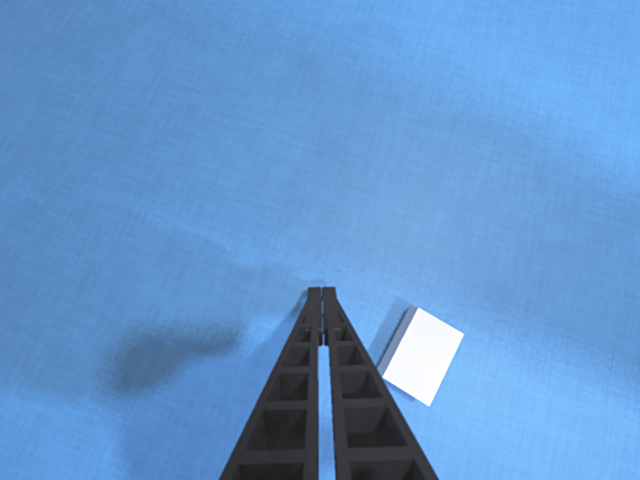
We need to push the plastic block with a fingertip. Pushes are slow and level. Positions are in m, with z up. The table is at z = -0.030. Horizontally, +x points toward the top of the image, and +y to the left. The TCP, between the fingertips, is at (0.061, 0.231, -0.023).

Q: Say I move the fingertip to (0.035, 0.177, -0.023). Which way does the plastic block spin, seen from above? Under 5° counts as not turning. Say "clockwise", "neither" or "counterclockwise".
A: clockwise
